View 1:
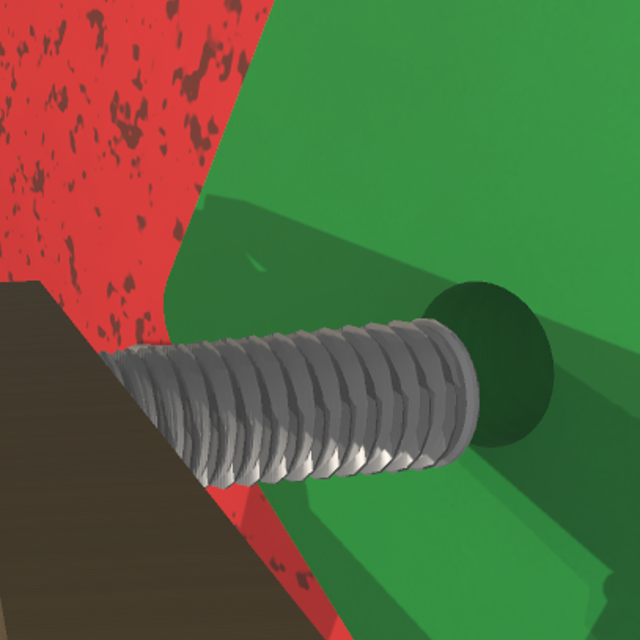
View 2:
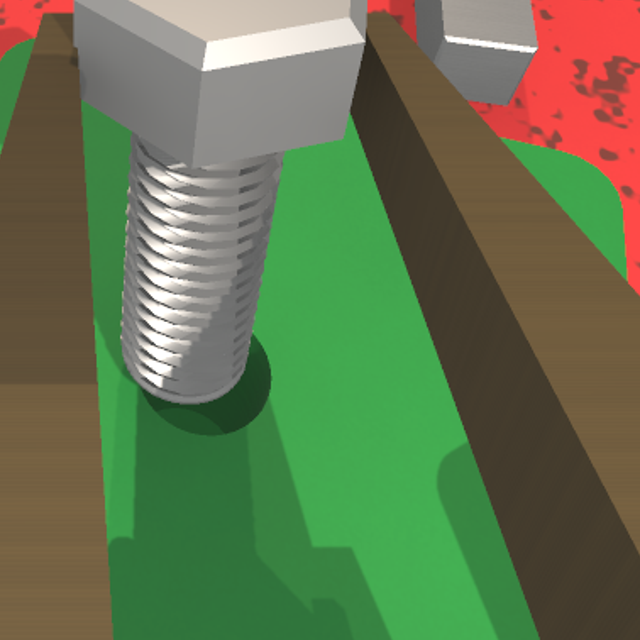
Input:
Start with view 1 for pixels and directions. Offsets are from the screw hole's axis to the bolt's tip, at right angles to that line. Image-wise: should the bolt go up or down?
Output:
Up

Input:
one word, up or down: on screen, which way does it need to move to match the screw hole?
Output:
up

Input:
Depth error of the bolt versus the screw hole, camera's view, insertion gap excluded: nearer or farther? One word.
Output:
farther

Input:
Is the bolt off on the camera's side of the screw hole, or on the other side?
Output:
the other side

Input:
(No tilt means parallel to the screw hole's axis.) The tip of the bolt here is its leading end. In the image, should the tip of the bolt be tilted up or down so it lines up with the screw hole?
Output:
up

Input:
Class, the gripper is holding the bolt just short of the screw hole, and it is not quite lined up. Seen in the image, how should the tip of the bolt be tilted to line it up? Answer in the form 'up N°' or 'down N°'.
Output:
up 6°

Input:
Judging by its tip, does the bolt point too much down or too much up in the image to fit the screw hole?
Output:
down

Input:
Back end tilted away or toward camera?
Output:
away

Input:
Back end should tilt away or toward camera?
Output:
toward

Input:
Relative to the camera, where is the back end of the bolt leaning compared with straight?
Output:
Away from the camera
